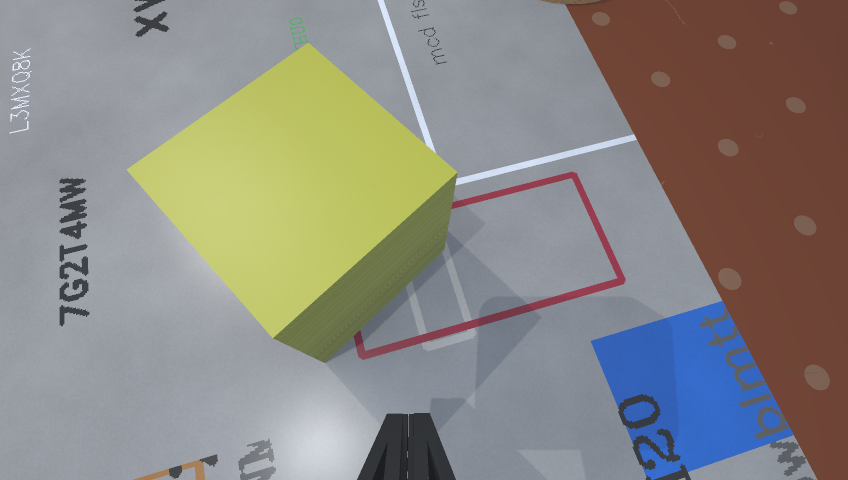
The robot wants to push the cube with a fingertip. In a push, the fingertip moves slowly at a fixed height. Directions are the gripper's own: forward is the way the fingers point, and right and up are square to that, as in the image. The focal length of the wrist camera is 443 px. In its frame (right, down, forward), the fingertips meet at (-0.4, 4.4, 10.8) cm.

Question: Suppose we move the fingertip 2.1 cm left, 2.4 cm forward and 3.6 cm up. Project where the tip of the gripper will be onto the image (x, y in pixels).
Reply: (332, 256)

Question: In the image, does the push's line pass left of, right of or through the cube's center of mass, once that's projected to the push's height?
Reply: Through it

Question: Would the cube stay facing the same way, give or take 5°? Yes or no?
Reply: Yes
